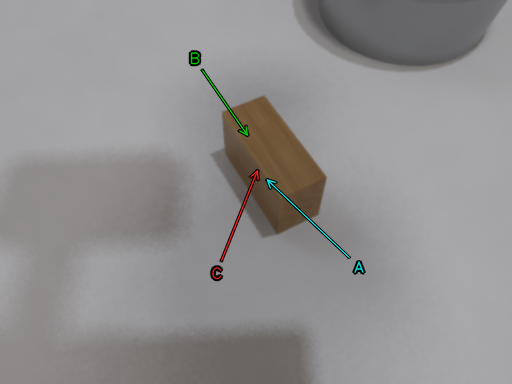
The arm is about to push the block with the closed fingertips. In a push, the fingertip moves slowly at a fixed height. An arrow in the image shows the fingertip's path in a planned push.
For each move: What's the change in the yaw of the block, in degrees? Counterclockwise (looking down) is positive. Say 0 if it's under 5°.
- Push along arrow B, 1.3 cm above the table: 0
